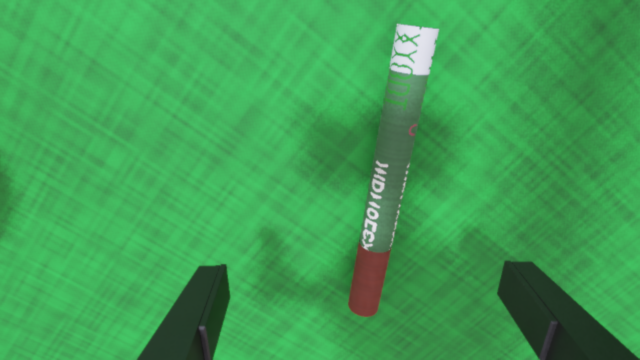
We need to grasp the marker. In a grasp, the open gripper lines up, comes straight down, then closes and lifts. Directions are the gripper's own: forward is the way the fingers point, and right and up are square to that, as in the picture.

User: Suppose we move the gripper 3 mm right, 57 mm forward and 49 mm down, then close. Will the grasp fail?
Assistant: No

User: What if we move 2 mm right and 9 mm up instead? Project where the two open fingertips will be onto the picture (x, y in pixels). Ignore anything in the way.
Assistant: (232, 257) and (511, 253)

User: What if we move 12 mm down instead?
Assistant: (231, 308) and (493, 304)

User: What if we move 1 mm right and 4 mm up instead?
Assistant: (230, 269) and (505, 266)

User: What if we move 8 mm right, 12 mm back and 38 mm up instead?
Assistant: (236, 196) and (575, 193)

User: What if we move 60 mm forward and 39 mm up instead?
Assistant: (247, 119) and (456, 118)

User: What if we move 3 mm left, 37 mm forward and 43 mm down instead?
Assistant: (246, 302) and (440, 299)

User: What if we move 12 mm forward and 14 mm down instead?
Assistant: (238, 290) and (479, 287)

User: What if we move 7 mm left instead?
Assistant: (207, 280) and (478, 277)
